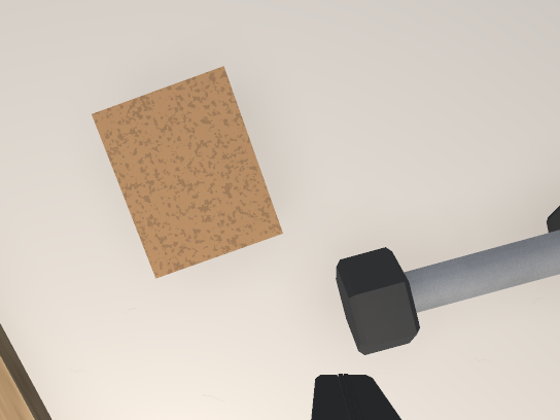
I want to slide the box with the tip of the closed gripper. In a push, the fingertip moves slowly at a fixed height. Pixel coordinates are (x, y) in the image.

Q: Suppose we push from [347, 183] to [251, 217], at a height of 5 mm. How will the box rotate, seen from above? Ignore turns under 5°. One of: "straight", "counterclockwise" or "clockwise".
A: clockwise
